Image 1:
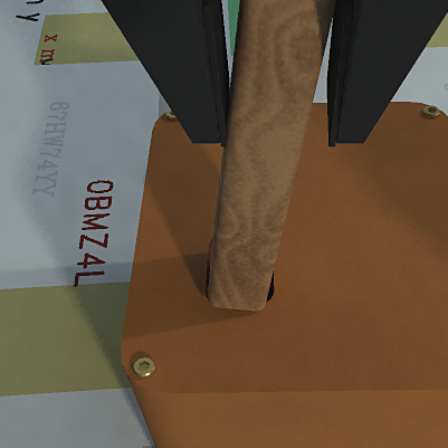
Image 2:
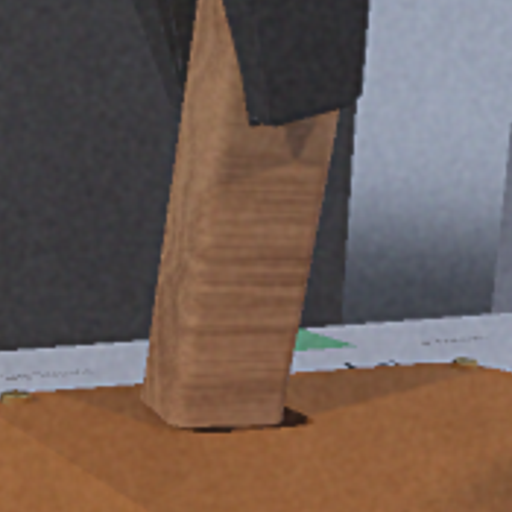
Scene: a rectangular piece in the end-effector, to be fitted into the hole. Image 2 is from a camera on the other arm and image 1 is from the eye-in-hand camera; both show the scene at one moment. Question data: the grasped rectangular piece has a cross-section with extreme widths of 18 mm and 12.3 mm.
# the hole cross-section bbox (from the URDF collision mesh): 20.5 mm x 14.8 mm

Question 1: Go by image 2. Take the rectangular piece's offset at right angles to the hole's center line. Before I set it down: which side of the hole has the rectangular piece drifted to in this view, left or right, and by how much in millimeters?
Left, 3.5 millimeters

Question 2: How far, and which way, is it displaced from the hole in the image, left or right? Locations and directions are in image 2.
3.5 mm left

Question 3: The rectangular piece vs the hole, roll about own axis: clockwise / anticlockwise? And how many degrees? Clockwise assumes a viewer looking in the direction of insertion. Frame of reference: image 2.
clockwise, 1°

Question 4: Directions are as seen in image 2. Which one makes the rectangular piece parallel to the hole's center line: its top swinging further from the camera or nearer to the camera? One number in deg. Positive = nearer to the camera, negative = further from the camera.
-7

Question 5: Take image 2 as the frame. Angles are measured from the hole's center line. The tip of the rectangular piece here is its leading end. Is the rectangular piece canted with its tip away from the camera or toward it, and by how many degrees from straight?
Tip away from the camera, 7°

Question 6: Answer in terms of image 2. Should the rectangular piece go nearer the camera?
No

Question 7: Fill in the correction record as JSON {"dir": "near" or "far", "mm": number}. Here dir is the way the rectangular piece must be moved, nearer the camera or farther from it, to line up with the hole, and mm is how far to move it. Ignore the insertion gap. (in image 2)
{"dir": "far", "mm": 1.5}

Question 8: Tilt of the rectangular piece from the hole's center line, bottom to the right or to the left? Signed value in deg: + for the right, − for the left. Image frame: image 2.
-7

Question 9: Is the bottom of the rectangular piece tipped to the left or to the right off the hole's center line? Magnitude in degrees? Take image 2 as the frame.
left, 7°
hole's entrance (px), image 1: (240, 267)
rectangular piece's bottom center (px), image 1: (237, 276)
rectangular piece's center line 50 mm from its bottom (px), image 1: (274, 62)
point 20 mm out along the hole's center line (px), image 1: (235, 201)
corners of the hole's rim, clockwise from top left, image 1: (209, 234), (273, 233), (274, 304), (204, 305)
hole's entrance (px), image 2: (235, 417)
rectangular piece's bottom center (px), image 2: (211, 408)
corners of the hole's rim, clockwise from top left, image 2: (147, 411), (272, 400), (325, 423), (195, 435)
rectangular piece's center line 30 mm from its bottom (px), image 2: (246, 196)
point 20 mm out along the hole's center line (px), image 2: (242, 274)
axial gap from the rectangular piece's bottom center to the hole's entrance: 1.4 mm
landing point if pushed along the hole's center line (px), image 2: (210, 418)
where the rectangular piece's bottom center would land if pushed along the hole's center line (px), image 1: (238, 281)
